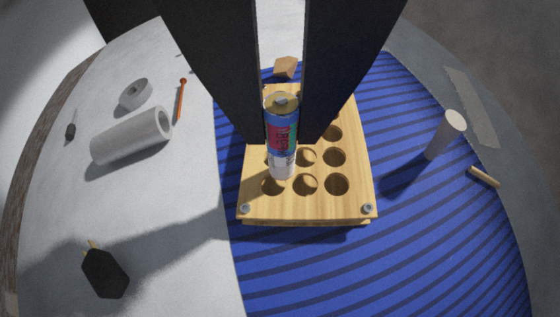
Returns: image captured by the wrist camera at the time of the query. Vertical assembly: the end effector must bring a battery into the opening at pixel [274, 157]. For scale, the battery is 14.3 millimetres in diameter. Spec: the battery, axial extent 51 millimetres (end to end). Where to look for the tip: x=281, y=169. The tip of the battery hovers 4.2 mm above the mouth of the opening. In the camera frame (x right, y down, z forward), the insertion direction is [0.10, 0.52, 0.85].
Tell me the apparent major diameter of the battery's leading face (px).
25 px
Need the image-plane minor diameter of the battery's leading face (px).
21 px
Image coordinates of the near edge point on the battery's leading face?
x=284, y=180
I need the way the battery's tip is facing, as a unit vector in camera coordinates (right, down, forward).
[0.01, 0.55, 0.83]
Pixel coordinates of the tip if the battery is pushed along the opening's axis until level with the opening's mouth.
x=282, y=173
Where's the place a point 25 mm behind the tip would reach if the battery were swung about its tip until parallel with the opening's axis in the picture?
x=277, y=144
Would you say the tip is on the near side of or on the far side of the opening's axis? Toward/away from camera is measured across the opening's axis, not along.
near side
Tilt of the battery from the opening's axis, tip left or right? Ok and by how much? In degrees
left, 5 degrees
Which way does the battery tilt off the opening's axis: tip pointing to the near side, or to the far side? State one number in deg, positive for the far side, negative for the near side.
-1
